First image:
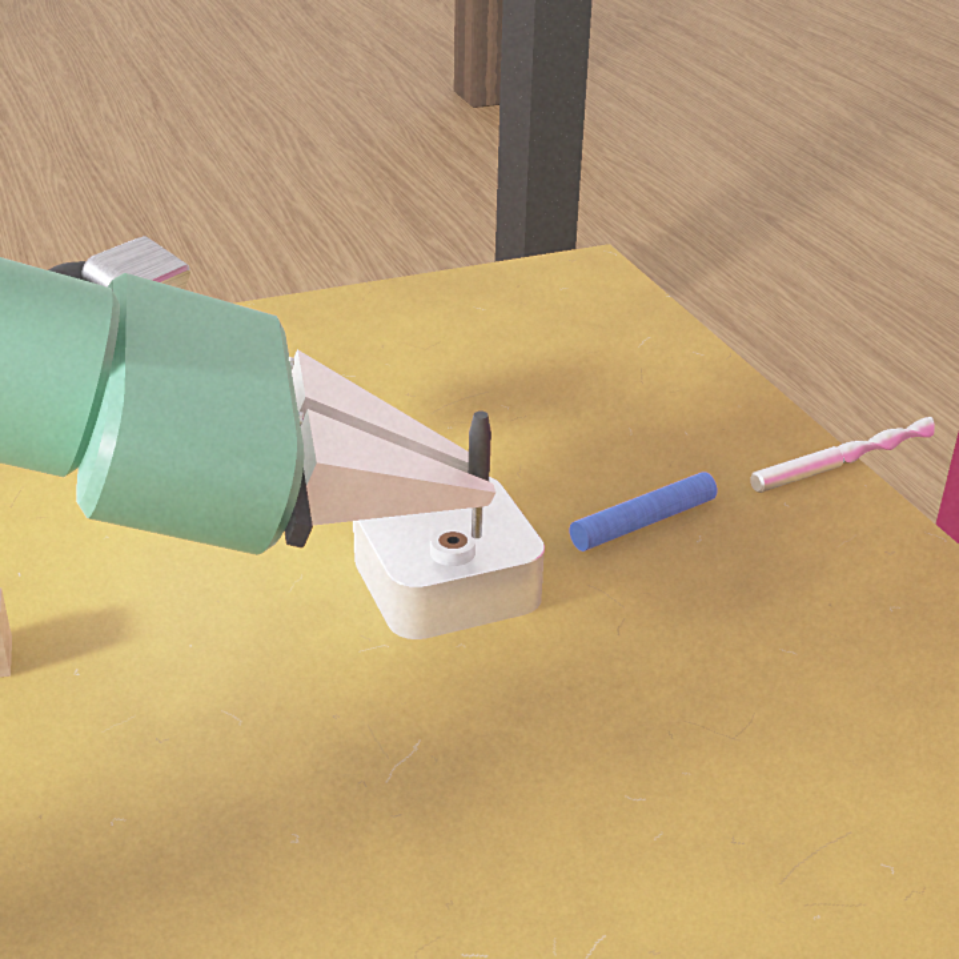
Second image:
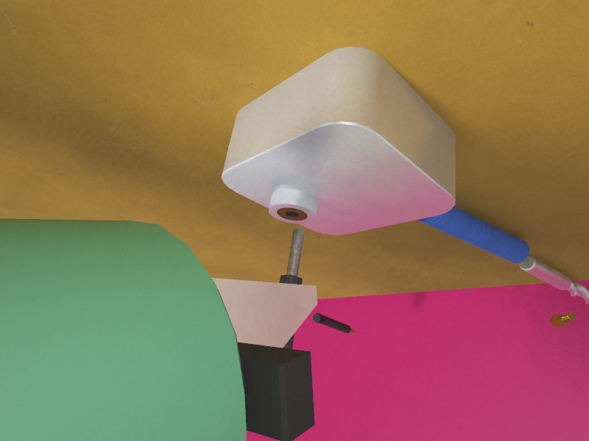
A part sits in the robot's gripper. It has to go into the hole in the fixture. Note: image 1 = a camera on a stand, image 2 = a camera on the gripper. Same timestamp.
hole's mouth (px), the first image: (453, 540)
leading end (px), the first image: (476, 536)
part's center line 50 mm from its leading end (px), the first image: (480, 418)
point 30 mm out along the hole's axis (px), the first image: (454, 470)
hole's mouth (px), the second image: (292, 214)
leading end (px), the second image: (299, 229)
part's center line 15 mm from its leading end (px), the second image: (292, 269)
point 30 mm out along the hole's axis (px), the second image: (278, 300)
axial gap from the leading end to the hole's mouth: 2.3 mm
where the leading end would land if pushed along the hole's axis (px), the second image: (299, 224)
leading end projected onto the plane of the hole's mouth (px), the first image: (476, 541)
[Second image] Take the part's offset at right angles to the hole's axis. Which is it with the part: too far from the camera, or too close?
Too far from the camera, 7.8 mm.
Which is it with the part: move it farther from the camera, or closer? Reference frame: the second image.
Move it closer to the camera, 7.8 mm.
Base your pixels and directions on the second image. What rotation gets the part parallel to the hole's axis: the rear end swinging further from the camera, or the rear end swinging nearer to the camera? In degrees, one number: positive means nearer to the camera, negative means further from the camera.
1
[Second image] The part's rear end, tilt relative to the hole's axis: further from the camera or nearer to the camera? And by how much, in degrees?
further, 1 deg
